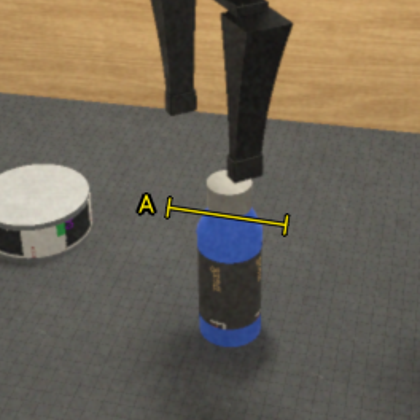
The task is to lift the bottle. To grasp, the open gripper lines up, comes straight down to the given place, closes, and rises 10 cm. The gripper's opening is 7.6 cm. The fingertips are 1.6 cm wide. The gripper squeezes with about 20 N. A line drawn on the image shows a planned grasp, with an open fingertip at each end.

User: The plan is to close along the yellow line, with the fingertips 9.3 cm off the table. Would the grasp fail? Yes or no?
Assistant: No
